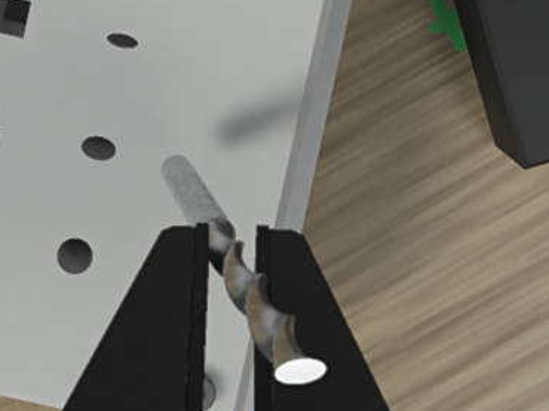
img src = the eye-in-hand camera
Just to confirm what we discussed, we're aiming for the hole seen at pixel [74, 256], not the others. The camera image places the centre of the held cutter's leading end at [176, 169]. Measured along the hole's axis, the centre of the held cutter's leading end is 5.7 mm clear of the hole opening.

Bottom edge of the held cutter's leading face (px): [176, 185]
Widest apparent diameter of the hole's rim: 36 px
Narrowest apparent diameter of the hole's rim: 36 px
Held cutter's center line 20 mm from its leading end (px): [213, 230]
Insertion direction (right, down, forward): [0.01, 0.01, 1.00]
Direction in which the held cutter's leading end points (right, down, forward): [-0.17, -0.04, 0.99]
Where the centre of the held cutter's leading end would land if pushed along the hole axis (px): [176, 158]
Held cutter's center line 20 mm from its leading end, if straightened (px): [173, 219]
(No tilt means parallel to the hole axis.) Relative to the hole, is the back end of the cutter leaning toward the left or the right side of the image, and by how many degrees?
Toward the right side, 9.9 degrees
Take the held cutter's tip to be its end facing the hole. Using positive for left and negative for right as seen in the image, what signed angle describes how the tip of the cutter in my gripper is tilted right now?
9.9°
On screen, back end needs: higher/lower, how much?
Higher, 2.7°
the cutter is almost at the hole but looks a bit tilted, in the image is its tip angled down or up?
its tip is angled up.
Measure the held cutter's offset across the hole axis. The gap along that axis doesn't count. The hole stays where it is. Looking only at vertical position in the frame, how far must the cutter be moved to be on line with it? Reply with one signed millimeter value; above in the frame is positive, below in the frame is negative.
-10.3 mm
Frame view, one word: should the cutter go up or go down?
down
